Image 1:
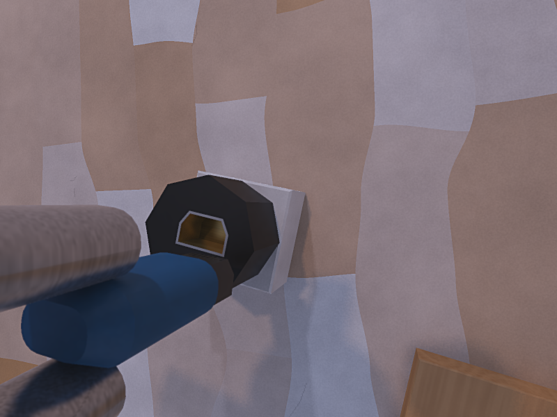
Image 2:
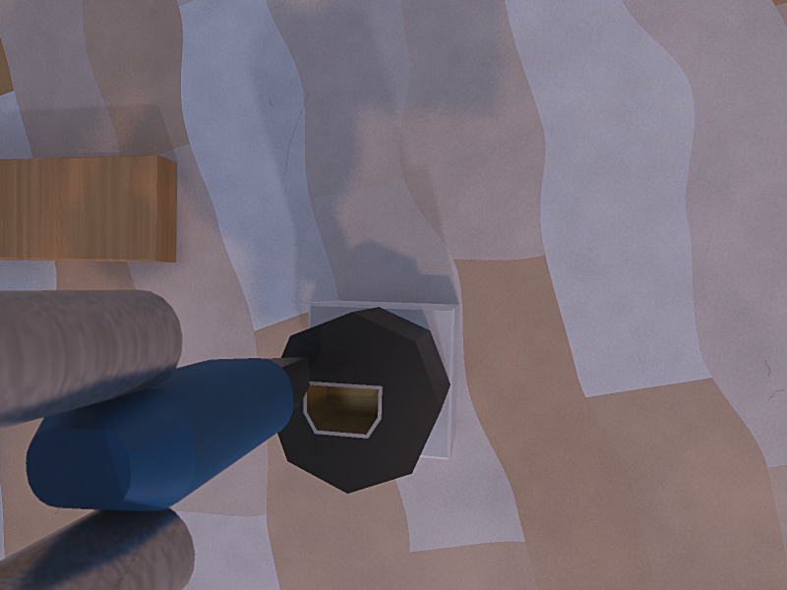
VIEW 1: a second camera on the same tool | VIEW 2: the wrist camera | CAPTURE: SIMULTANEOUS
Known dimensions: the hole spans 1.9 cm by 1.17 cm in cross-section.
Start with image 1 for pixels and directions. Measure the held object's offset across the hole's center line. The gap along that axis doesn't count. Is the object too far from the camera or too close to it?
Too close to the camera, by 7.0 mm.

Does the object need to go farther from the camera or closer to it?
Farther from the camera, by 7.0 mm.

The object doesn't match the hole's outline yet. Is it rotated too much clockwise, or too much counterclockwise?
It's rotated too much counterclockwise.

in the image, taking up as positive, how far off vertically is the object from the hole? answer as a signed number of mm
-13.9 mm

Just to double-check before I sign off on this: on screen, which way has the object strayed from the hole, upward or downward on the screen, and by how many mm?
Downward, 13.9 mm

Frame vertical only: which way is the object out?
Toward the bottom
